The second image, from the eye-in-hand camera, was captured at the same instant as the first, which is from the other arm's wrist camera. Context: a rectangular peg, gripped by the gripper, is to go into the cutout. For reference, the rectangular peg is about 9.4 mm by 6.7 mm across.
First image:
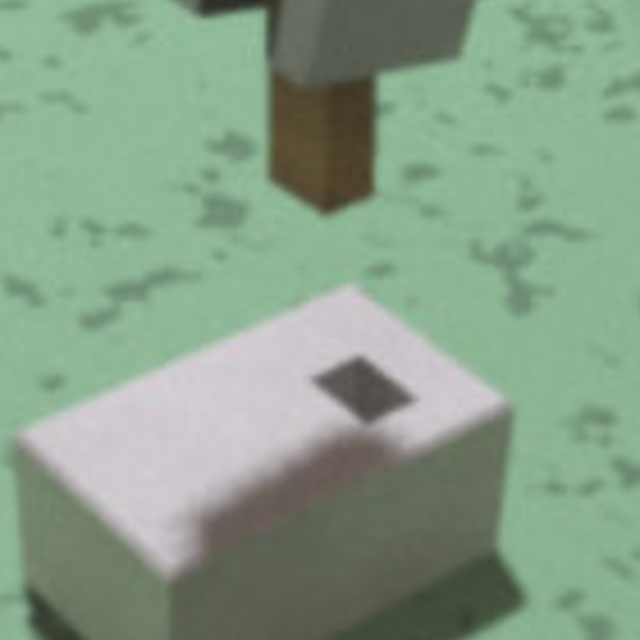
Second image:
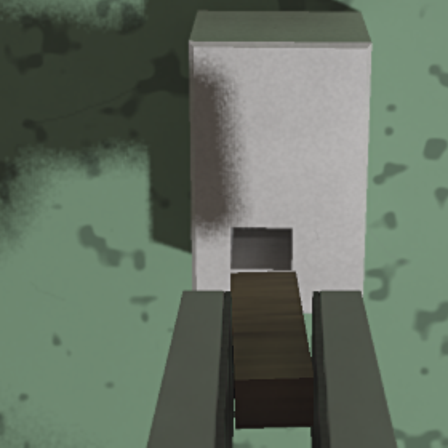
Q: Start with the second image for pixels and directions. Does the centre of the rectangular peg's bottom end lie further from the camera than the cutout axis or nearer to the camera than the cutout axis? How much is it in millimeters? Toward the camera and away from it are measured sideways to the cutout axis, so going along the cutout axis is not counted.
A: 7.3 mm nearer

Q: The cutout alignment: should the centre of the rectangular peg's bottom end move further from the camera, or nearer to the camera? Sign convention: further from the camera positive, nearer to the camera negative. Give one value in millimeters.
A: 7.3

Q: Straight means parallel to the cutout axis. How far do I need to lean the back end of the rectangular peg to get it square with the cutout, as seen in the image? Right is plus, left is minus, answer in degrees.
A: -3°

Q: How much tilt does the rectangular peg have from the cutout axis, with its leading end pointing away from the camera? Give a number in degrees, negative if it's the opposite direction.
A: 0
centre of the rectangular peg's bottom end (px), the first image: [321, 188]
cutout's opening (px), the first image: [363, 389]
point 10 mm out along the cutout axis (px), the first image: [368, 318]
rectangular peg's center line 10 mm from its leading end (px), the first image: [321, 101]
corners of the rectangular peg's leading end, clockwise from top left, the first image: [268, 181], [317, 160], [375, 195], [325, 217]
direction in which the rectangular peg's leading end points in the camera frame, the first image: [0.01, 0.76, 0.66]
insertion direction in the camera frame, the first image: [-0.02, 0.73, 0.69]
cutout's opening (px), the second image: [261, 248]
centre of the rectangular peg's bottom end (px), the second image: [263, 292]
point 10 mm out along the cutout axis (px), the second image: [260, 275]
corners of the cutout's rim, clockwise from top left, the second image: [230, 227], [292, 227], [292, 270], [230, 269]
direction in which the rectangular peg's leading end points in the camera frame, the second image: [-0.06, -0.27, 0.96]
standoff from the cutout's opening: 29.6 mm
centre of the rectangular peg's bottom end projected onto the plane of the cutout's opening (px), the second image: [264, 209]
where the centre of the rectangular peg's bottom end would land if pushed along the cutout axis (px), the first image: [311, 411]

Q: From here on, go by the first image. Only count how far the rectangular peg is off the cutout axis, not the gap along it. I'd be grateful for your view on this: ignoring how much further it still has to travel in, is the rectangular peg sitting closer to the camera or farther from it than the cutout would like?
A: closer

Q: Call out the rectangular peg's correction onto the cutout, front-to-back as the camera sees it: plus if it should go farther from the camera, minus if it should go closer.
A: +4.5 mm

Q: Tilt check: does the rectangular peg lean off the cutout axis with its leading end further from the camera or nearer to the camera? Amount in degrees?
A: 2° nearer
